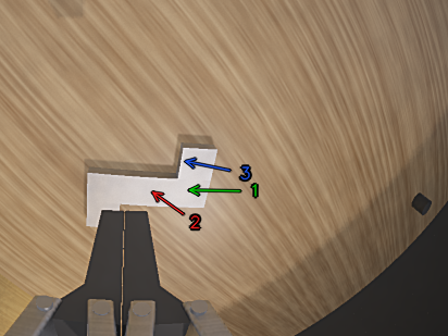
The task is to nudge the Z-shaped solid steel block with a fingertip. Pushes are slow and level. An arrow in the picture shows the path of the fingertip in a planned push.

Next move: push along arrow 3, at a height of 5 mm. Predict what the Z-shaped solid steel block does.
It slides, and turns counterclockwise by about 15° (seen from above).
